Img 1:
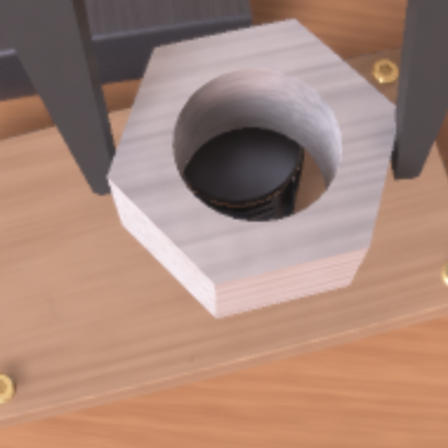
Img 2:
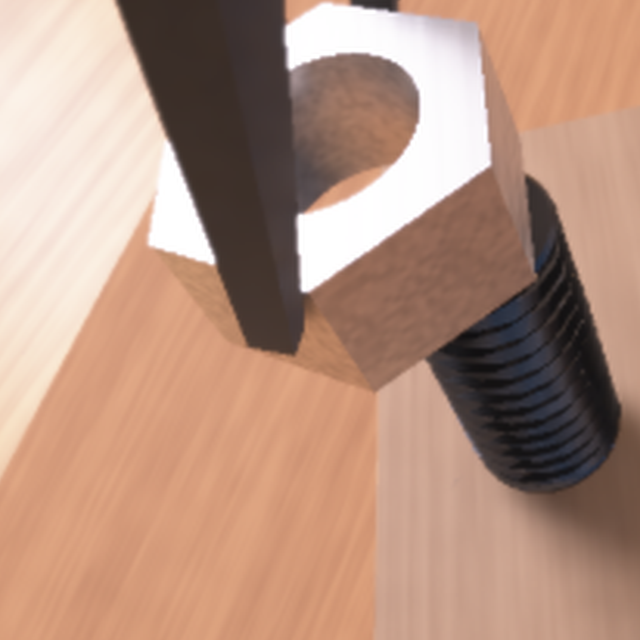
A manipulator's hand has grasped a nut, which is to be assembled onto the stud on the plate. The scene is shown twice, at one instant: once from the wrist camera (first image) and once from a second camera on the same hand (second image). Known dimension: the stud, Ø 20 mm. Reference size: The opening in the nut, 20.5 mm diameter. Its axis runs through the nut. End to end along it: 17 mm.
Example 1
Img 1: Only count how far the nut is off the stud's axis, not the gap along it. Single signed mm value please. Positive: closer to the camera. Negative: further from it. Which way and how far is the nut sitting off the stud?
9
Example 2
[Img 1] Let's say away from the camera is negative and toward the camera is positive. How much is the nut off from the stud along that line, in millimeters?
+9 mm
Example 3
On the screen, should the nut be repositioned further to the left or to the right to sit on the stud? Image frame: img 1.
It should be repositioned further to the left.
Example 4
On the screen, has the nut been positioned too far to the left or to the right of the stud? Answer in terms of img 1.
It has been positioned too far to the right.
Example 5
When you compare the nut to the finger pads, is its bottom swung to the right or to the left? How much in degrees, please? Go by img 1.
3° left
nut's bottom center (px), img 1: [252, 193]
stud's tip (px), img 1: [236, 141]
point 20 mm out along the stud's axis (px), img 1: [236, 73]
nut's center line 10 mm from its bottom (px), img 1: [255, 165]
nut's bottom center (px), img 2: [376, 240]
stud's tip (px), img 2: [464, 231]
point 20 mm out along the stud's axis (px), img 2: [402, 92]
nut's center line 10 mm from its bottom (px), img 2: [342, 178]
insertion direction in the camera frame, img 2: [0.36, 0.59, 0.73]
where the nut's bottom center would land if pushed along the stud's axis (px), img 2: [381, 248]
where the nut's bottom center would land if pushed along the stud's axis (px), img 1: [252, 197]
